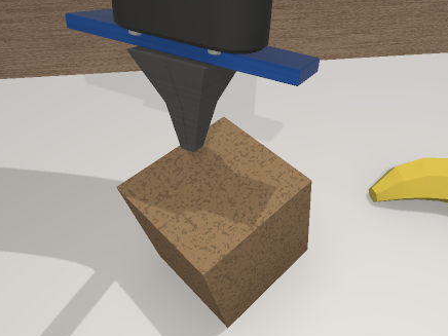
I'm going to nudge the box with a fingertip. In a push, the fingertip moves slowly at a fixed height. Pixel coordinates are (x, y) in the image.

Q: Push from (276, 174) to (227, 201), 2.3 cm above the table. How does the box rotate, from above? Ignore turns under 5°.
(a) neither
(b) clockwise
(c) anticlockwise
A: c
